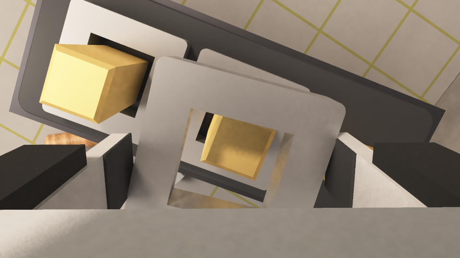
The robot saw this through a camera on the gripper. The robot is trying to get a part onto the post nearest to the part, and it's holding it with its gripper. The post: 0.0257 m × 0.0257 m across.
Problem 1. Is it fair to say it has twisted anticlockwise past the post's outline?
Yes
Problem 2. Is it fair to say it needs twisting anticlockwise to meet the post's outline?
No
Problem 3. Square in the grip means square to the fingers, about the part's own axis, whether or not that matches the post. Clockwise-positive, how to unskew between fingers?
-15°
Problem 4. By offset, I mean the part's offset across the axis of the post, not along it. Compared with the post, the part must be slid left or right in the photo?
Right
